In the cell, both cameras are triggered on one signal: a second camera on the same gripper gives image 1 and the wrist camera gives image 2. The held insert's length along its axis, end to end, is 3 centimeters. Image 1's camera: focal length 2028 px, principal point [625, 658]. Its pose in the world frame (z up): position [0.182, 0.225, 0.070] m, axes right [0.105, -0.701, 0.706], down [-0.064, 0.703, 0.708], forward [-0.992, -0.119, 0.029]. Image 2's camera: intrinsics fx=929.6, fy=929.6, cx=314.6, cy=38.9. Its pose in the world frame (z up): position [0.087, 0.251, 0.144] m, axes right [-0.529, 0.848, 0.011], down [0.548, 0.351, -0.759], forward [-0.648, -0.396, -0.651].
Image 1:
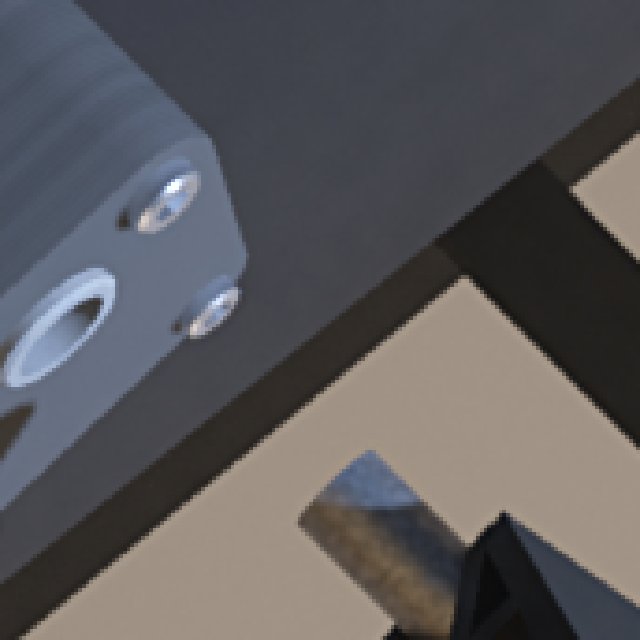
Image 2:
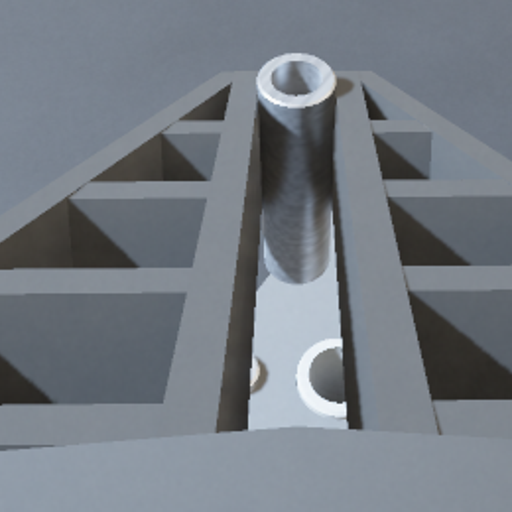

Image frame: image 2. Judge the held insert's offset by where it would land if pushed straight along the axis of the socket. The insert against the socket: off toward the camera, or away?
away

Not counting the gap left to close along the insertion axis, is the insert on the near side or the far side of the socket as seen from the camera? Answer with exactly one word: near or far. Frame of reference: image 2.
far
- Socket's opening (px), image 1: [62, 335]
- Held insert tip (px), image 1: [335, 487]
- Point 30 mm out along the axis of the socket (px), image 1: [349, 622]
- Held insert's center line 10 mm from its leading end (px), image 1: [429, 582]
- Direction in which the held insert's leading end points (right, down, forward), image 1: [-0.71, -0.71, -0.03]
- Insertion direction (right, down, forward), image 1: [-0.71, -0.71, -0.03]
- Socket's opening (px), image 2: [338, 374]
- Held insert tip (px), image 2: [297, 256]
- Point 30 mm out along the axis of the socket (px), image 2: [346, 236]
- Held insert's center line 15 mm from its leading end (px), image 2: [296, 174]
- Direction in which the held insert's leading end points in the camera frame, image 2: [-0.01, 0.76, 0.65]
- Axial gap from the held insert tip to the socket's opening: 22 mm
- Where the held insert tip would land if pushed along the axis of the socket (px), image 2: [297, 354]
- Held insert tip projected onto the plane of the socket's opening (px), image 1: [123, 276]
